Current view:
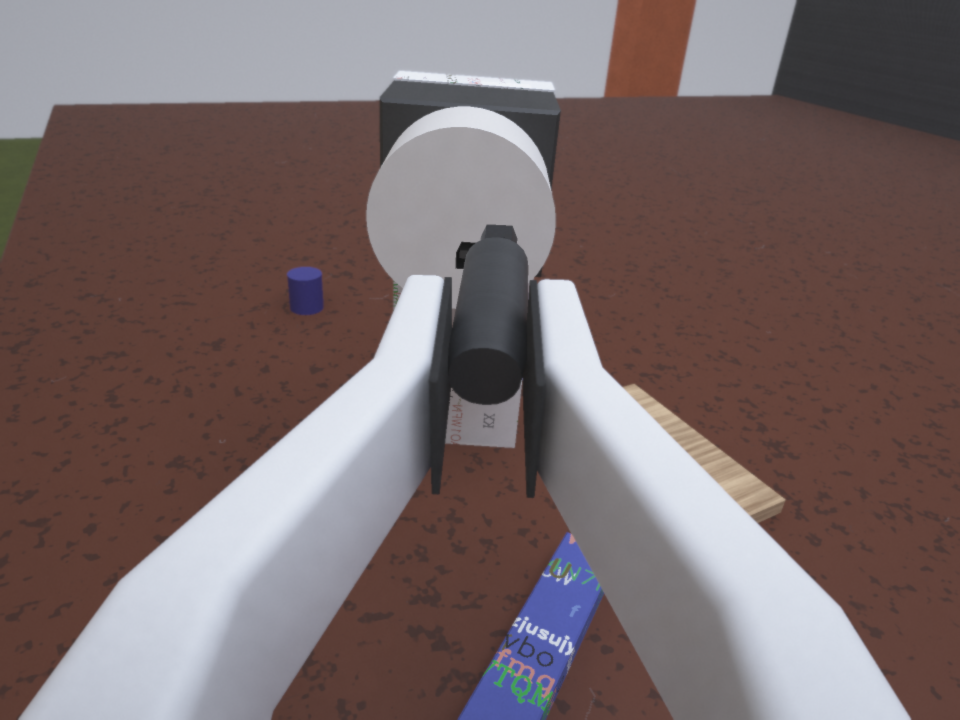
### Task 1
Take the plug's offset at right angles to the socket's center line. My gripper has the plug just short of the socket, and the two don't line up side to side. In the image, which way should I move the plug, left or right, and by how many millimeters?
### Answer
Left, 6 mm

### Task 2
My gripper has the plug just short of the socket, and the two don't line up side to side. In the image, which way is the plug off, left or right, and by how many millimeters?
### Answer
Right, 6 mm

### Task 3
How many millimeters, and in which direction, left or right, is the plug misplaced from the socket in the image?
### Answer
6 mm, right

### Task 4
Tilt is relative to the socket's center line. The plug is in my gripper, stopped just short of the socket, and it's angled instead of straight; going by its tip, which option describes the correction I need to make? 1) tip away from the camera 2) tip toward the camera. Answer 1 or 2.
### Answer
1

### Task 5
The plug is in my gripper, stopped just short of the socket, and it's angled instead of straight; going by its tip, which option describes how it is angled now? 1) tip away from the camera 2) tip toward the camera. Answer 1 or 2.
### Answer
2

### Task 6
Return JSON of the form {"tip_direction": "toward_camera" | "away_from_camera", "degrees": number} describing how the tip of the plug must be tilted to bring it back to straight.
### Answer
{"tip_direction": "away_from_camera", "degrees": 3.6}

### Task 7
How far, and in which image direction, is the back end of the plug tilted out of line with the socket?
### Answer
2.1° to the left

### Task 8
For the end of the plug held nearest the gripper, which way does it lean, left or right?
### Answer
left

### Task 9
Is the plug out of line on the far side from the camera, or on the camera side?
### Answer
On the camera side, 13 mm.
